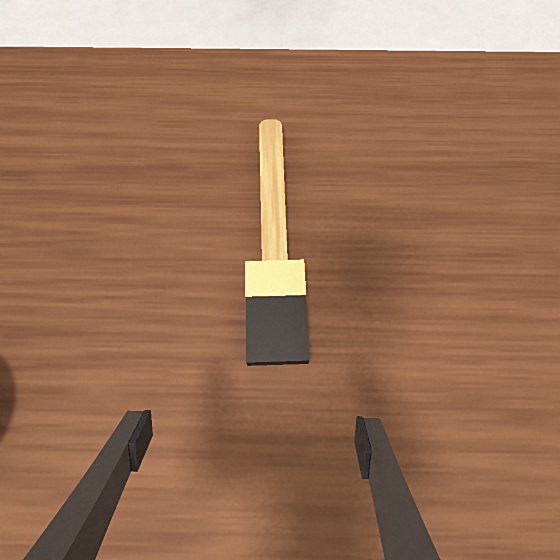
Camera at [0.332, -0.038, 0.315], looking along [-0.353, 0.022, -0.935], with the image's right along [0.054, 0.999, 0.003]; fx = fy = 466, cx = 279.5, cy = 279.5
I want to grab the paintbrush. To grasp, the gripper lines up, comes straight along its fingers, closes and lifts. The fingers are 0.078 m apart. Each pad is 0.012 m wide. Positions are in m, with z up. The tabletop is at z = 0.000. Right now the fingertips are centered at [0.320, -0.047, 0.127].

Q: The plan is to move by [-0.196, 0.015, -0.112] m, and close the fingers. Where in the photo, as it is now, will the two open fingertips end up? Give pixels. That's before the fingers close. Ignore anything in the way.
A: [221, 162] and [324, 165]

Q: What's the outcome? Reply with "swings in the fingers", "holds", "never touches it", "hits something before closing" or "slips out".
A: slips out

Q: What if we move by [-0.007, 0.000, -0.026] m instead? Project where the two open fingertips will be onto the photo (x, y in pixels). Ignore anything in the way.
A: [167, 410] and [344, 415]

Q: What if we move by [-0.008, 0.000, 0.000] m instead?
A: [153, 401] and [352, 407]

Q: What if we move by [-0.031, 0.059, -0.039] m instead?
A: [296, 354] and [456, 359]

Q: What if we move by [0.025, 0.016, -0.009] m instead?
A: [197, 488] and [399, 495]

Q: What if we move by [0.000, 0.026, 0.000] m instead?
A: [219, 417] and [421, 423]

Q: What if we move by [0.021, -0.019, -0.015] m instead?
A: [110, 482] and [306, 488]

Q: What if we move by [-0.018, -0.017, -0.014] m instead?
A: [123, 382] and [306, 387]

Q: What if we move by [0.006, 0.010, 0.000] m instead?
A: [177, 437] and [382, 443]
